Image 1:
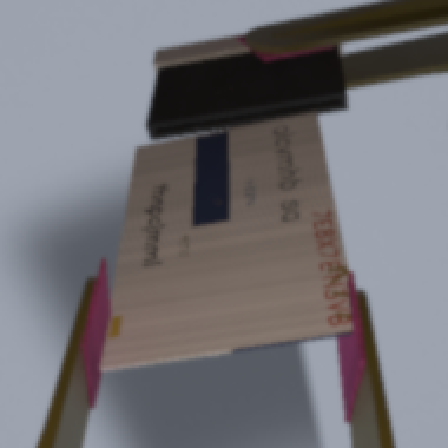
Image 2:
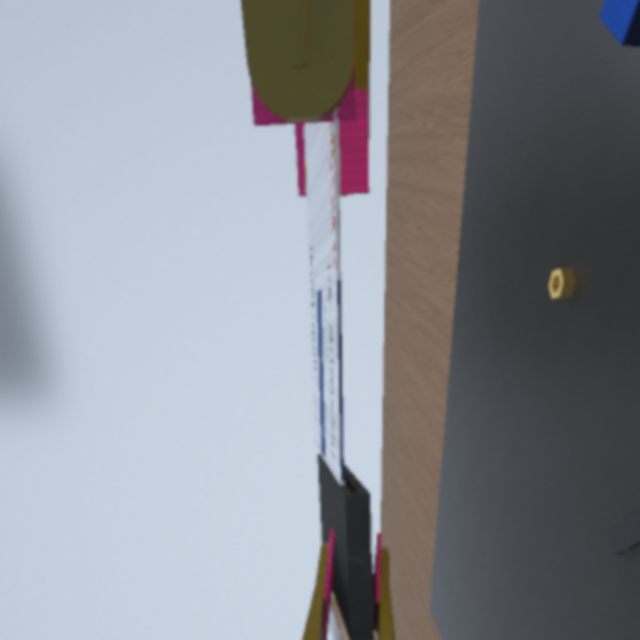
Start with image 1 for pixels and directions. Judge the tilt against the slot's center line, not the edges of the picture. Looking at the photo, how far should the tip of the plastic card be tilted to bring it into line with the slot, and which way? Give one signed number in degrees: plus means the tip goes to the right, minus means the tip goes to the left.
2°
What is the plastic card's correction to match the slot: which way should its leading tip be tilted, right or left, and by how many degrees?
Right, 2 degrees
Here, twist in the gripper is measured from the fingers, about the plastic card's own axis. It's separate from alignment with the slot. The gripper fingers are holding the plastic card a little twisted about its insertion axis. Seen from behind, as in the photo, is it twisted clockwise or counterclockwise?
Counterclockwise
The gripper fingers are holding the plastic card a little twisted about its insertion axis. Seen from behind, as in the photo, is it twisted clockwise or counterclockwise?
Counterclockwise
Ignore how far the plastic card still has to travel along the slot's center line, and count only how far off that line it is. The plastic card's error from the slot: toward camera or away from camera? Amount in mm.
Away from camera, 3.9 mm.
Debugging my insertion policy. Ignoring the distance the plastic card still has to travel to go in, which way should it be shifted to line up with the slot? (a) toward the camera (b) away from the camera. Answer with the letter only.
a
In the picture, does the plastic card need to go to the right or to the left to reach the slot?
It needs to go to the right.
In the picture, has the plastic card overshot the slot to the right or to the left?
It has overshot to the left.
